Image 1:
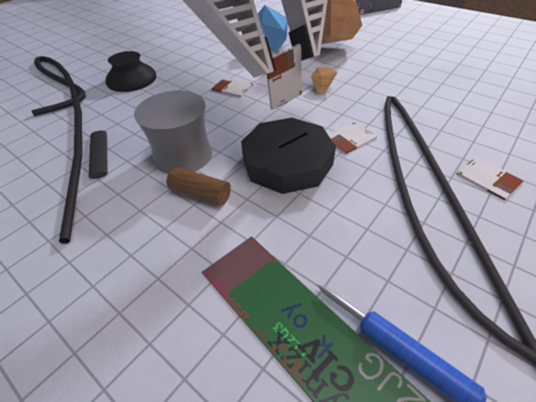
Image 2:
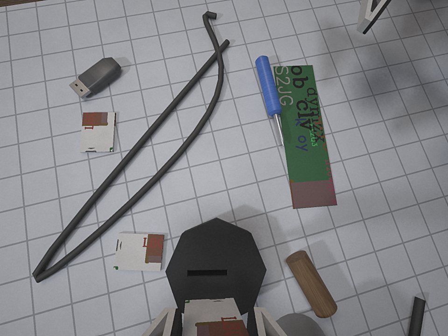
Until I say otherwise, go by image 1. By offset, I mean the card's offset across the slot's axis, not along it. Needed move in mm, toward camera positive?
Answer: 2.6 mm
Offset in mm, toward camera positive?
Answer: -2.6 mm
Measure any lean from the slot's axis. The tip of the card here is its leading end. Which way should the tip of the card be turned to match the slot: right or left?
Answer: Left
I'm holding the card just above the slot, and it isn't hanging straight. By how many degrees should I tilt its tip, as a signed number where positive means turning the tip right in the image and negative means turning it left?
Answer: -4°
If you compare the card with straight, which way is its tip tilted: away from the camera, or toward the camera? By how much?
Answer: Away from the camera, 3 degrees
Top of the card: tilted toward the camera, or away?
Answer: Toward
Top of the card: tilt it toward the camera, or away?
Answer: Away
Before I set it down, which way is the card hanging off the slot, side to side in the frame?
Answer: Left
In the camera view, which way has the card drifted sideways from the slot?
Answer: To the left
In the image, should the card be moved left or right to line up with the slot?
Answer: Right
